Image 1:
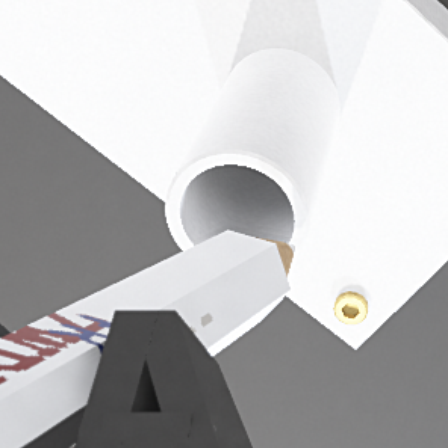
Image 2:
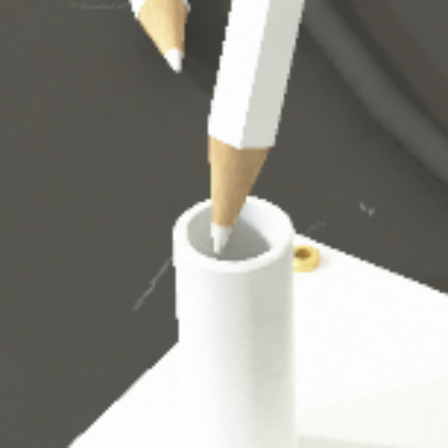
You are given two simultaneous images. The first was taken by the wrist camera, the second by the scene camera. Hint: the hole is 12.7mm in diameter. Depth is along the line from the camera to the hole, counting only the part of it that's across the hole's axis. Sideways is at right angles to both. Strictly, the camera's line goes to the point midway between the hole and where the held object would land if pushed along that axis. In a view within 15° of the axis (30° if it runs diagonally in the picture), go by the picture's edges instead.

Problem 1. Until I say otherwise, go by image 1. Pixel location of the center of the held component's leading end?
(291, 247)

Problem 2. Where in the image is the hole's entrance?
(237, 217)

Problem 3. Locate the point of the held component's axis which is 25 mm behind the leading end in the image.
(219, 291)

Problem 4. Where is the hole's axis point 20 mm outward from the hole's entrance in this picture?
(207, 291)

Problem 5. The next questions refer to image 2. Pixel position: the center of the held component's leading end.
(217, 251)

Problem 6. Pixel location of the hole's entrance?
(233, 231)

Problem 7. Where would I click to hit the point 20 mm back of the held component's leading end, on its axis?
(245, 112)

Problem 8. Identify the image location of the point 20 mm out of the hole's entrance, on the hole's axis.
(228, 106)

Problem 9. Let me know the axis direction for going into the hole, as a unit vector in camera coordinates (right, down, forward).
[0.03, 0.70, 0.72]

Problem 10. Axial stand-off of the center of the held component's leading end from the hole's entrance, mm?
2 mm

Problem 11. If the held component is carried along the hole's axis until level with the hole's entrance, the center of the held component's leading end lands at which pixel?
(217, 261)

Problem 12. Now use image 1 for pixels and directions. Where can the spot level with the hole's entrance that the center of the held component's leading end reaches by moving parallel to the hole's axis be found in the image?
(292, 241)

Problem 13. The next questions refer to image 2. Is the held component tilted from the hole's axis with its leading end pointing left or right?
left

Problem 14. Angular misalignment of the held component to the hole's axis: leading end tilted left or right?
left

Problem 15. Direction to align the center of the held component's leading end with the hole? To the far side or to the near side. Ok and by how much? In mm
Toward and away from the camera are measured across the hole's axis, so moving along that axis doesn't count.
6 mm to the far side

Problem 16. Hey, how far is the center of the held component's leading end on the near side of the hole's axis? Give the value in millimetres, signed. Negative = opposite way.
+6

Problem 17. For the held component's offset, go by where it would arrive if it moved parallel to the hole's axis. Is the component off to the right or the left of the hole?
It's off to the left.

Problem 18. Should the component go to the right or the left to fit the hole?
It should go to the right.

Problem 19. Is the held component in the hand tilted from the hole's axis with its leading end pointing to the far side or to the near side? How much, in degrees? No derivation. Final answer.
10 degrees to the near side

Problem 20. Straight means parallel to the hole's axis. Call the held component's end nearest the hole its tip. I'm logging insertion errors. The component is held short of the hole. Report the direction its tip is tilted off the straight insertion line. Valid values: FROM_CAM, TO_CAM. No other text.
TO_CAM
